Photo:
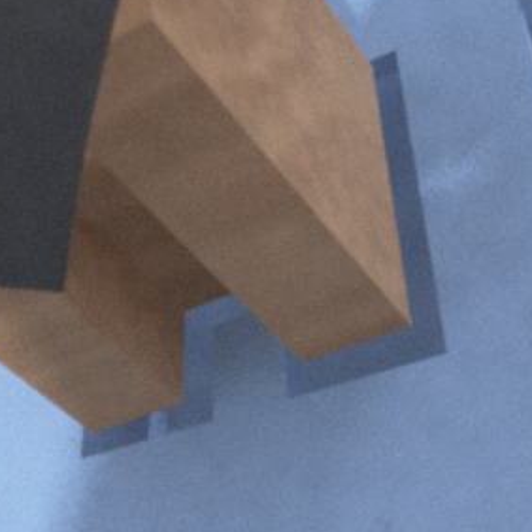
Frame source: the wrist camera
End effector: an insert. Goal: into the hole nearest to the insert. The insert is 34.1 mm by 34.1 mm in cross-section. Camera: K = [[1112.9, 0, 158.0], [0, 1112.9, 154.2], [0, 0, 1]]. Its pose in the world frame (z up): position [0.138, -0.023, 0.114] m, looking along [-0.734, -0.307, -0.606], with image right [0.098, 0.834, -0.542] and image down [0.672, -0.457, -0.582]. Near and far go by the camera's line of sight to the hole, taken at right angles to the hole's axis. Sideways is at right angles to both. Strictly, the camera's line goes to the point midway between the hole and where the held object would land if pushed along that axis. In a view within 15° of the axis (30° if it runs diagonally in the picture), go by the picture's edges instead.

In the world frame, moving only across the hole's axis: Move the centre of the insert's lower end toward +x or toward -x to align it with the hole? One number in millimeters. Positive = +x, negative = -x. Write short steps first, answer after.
Move to the right ≈ 0.3 mm, along [-0.39, 0.92, 0.00]
Move away from the viewer ≈ 1.3 mm, along [-0.92, -0.39, 0.00]
x: 0.3 × -0.39 + 1.3 × -0.92 = -1.3 mm
Answer: -1.3
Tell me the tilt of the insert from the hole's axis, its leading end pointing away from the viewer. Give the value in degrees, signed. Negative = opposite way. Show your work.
If it were straight, the insert would be seen about 47° from end-on
It's seen about 49° from end-on
Its upper end leans 49 - 47 = 2° away from the viewer, so its leading end points toward the viewer
Answer: -2
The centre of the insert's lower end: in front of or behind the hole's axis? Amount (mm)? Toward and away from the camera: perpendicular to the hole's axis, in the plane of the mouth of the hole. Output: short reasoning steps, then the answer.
Leading end at (238, 242), hole at (245, 245)
Gap along the axis ≈ 2.3 mm
Pushed straight in, it lands at (249, 254)
Its miss has a component of 8.9 px toward the viewer
Scale that way ≈ 6.68 px/mm
Offset = 8.9 / 6.68 = 1.3 mm
Answer: in front, 1.3 mm
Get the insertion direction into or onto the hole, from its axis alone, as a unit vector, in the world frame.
[0.00, 0.00, -1.00]
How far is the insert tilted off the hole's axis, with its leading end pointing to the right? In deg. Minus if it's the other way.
0
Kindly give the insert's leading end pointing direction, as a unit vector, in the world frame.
[0.04, 0.02, -1.00]
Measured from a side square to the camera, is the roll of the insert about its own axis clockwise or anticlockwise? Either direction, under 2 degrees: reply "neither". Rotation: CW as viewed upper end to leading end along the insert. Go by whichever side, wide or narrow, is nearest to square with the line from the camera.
clockwise
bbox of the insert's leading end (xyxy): [92, 69, 406, 429]
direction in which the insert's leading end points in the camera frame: [0.56, 0.60, 0.57]
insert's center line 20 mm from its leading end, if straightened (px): (129, 125)
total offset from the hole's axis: 1.4 mm
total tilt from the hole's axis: 2 degrees
